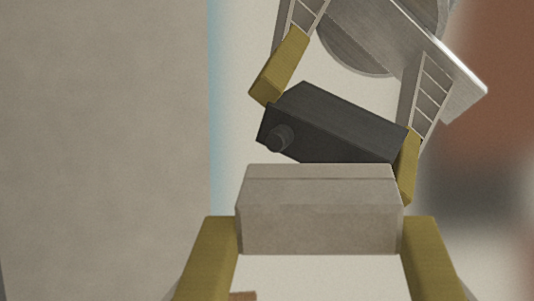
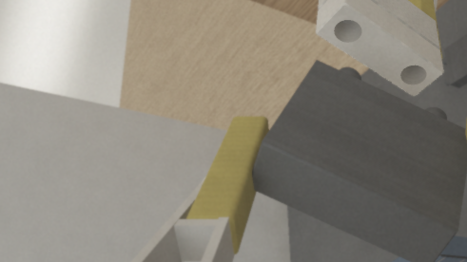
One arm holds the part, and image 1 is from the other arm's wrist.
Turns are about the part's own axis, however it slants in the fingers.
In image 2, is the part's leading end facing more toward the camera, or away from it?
away
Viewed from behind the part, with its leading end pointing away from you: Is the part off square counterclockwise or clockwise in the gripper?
clockwise
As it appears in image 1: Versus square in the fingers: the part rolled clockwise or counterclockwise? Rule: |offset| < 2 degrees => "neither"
counterclockwise
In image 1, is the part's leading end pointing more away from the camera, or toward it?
toward
